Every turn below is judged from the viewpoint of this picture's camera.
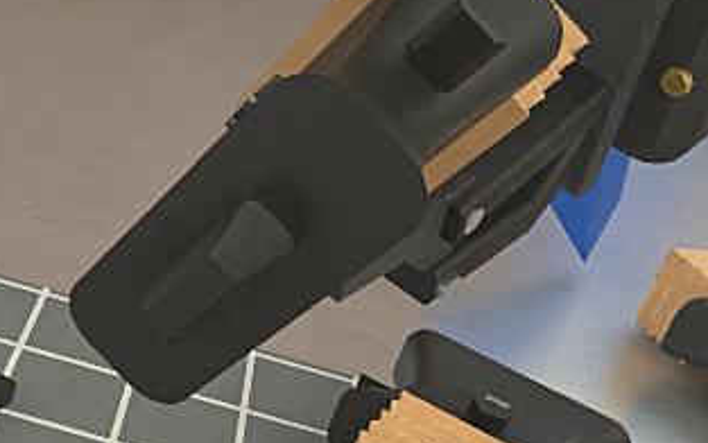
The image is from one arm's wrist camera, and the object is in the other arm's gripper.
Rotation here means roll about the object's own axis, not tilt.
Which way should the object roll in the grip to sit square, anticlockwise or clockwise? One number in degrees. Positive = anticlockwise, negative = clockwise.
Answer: 29

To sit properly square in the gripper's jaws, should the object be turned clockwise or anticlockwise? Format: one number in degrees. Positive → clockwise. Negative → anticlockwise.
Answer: -29
